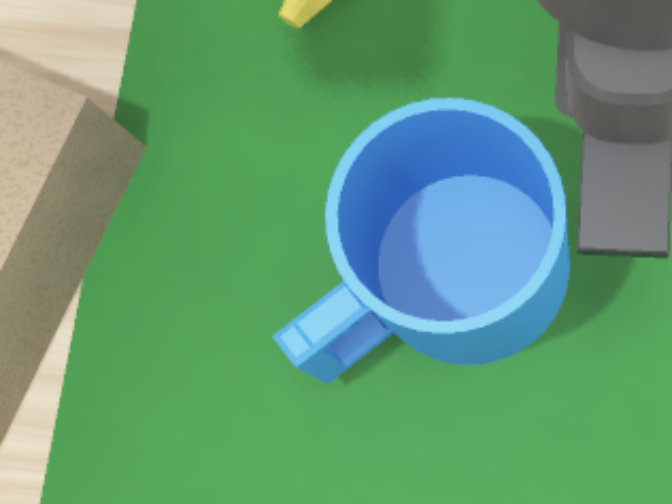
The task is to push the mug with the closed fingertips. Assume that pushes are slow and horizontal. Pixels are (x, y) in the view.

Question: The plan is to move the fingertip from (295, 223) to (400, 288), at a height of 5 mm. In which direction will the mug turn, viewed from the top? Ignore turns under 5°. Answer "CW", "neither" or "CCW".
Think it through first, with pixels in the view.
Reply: In the view, it goes mostly right.
The center of mass is at (445, 257). Projected to the push's height, it's at (454, 274).
The push's line passes below the center of mass.
Pushing right, below the center of mass, turns it counterclockwise.
Answer: CCW
